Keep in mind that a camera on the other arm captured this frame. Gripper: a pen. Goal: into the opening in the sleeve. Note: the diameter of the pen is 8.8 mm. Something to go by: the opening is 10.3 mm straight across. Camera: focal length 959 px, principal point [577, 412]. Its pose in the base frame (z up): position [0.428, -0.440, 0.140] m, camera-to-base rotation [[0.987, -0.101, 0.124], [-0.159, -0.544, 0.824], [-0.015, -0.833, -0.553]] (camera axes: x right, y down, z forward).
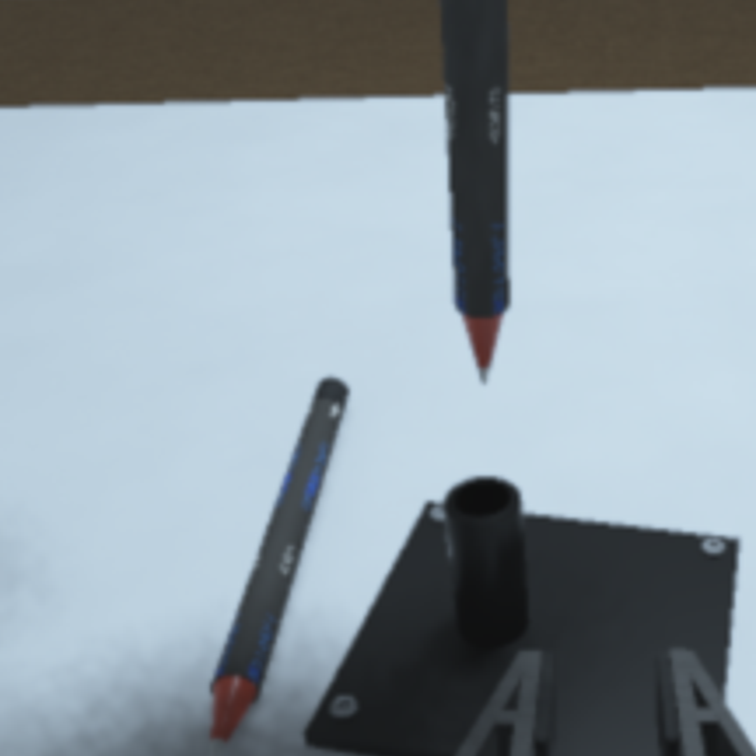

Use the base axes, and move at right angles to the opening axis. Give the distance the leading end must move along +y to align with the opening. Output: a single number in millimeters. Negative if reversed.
-4
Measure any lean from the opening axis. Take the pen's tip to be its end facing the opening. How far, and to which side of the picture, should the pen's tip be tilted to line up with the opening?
3° to the right
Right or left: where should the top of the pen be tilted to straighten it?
left
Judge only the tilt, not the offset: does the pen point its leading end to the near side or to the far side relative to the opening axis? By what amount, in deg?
3 deg to the far side
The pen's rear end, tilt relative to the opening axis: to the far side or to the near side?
Near side
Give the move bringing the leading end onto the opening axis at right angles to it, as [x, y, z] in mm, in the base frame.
[-2.1, -4.4, 0.0]
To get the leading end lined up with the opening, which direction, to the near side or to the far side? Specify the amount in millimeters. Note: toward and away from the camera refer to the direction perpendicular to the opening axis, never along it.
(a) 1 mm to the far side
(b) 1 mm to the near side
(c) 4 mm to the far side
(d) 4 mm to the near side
d
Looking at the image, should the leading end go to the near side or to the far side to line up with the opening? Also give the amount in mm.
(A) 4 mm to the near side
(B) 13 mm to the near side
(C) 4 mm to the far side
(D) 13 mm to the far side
A
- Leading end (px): [484, 383]
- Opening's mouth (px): [482, 498]
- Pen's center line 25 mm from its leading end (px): [480, 248]
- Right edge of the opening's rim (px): [511, 495]
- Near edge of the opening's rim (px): [483, 516]
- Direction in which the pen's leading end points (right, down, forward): [-0.04, 0.80, 0.60]
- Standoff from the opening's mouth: 21 mm
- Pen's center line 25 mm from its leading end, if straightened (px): [473, 244]
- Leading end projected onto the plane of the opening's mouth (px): [492, 482]
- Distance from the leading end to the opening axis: 5 mm
